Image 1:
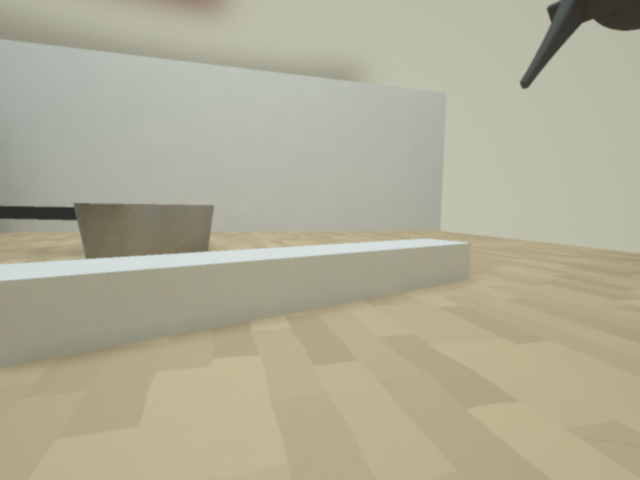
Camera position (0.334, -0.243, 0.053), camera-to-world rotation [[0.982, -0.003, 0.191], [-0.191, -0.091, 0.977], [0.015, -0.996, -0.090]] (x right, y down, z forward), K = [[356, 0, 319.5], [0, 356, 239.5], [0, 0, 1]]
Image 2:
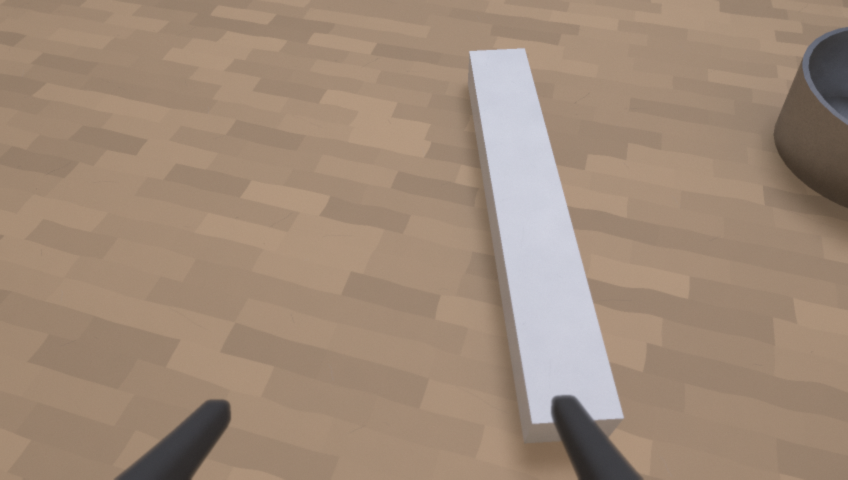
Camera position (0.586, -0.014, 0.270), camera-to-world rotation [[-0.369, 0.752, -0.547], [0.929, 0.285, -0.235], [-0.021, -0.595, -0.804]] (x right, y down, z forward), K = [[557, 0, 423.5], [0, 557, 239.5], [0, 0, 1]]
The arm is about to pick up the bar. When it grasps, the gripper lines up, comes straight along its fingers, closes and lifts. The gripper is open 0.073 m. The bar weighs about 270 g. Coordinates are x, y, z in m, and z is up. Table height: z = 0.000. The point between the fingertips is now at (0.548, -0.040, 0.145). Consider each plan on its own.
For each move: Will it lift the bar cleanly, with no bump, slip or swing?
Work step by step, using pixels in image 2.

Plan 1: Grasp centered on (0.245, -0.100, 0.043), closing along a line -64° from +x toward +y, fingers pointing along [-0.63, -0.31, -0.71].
Open fingertips: (443, 34) and (547, 28)
Their height above the table: 0.043 m
Way in: clear.
Between the pads: nothing. They close 0.017 m to the side of it.
Answer: No.

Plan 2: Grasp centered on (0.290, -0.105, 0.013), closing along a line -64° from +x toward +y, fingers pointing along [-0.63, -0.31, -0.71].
Open fingertips: (414, 107) and (518, 100)
Their height above the table: 0.013 m
Way in: a finger hits the bar at (528, 101).
Answer: No.
